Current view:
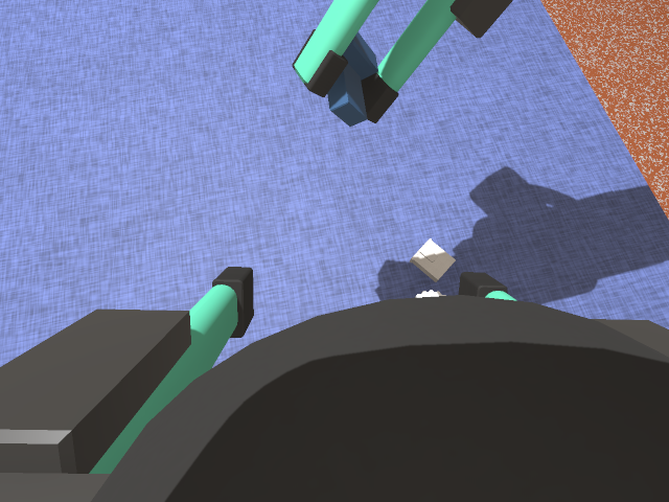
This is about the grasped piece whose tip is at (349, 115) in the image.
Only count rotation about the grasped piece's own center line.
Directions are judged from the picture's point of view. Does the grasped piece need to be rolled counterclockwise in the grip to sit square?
yes

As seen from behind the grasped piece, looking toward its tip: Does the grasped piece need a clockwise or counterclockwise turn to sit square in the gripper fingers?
clockwise

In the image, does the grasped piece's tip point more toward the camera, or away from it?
toward

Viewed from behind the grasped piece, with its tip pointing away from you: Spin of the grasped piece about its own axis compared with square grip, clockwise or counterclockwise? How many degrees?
13° counterclockwise
